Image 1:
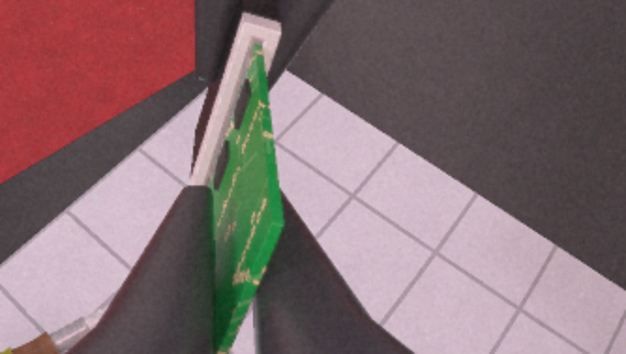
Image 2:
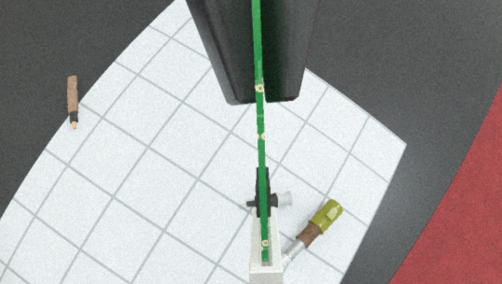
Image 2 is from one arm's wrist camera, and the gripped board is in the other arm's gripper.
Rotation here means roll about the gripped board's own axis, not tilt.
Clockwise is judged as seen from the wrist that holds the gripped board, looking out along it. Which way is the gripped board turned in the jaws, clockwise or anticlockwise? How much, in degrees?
Clockwise, 18°
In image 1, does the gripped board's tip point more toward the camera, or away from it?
Away
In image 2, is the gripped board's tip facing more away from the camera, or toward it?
Away
